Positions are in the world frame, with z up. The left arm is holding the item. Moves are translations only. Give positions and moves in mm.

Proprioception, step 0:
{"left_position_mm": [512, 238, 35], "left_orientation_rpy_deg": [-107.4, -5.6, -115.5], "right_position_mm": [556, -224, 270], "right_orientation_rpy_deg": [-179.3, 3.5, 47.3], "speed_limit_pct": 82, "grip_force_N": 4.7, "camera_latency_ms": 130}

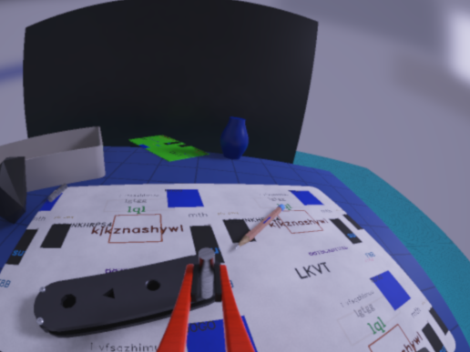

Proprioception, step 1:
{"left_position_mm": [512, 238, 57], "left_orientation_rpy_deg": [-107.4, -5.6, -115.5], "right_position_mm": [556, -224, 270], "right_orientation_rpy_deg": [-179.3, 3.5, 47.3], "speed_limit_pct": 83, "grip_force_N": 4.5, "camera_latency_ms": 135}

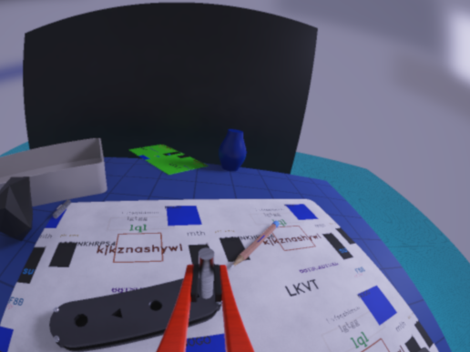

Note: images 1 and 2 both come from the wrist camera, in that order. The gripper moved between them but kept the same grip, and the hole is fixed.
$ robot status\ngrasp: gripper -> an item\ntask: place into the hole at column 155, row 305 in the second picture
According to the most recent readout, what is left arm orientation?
[-107.4, -5.6, -115.5]
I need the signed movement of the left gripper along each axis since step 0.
[0, 0, 22]
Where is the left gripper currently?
[512, 238, 57]
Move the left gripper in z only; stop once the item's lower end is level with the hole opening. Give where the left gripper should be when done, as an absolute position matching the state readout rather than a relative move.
[512, 238, 32]
